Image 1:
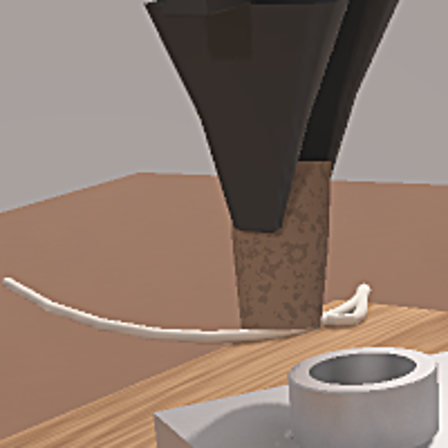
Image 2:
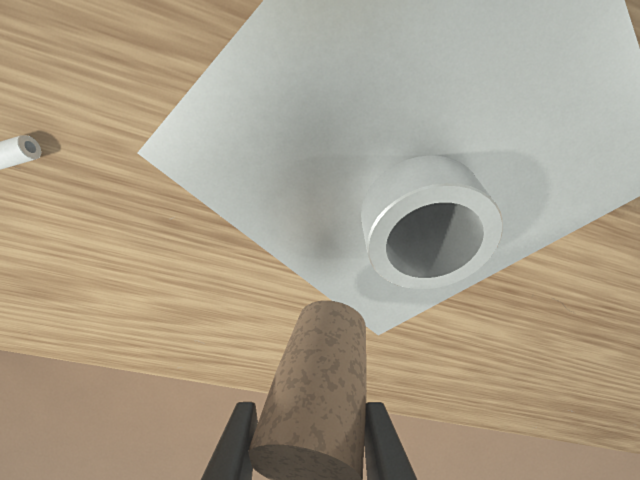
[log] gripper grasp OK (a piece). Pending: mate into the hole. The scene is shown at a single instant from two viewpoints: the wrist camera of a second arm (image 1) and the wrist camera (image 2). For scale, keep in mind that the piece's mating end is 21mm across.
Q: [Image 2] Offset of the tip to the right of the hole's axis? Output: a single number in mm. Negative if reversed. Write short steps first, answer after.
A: Tip at [332, 323], hole at [434, 243]
Gap along the axis ≈ 1.9 mm
Pushed straight in, it lands at [331, 317]
Its miss has a component of 114.1 px to the left
Scale that way ≈ 4.08 px/mm
Offset = 114.1 / 4.08 = 28.0 mm
So: -28.0
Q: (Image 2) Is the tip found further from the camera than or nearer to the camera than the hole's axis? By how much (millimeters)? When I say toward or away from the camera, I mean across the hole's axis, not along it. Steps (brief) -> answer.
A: Image 2: tip at [332, 323], hole at [434, 243]
Image 1: tip at [281, 326], hole at [362, 368]
Let g be the gap along the axis, d the offset away from image 2's camera, and s the offset to the right in image 2
s ≈ -27.9 mm
In image 2 it looks 9.9 mm out along the axis: 0.67 g + 0.72 d + 0.18 s = 9.9
In image 1 it looks 10.4 mm out along the axis: 0.96 g + 0.02 d - 0.3 s = 10.4
Solving: g = 1.7 mm, d = 19.1 mm
So: 19.1 mm further
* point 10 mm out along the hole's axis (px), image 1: [360, 320]
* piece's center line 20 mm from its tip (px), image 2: [318, 395]
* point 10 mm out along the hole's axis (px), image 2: [447, 273]
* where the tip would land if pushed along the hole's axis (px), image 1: [281, 335]
